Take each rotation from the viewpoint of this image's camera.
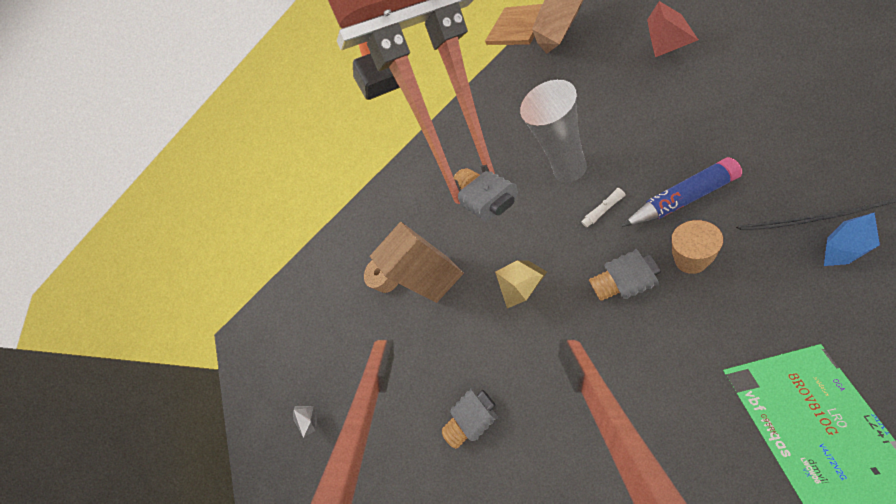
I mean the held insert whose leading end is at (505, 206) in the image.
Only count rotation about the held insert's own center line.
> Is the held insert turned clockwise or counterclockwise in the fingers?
Counterclockwise

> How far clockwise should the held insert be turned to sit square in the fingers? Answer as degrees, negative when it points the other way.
+10
